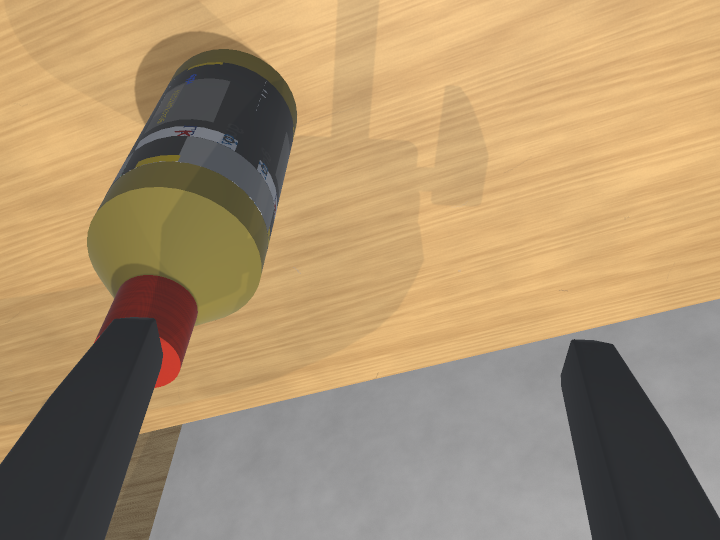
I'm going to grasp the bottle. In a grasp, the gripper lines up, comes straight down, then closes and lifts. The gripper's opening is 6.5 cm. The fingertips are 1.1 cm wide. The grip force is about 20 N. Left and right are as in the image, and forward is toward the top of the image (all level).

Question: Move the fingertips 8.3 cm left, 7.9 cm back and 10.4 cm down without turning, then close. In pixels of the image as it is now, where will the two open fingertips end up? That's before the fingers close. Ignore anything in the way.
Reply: [38, 278] and [226, 288]

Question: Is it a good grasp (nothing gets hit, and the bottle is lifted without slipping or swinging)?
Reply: Yes.

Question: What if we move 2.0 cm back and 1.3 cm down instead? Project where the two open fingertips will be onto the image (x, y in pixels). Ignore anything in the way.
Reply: [195, 362] and [535, 379]

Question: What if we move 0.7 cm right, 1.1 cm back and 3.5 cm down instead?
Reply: [246, 255] and [561, 270]

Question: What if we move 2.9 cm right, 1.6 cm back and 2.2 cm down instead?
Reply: [350, 319] and [683, 336]
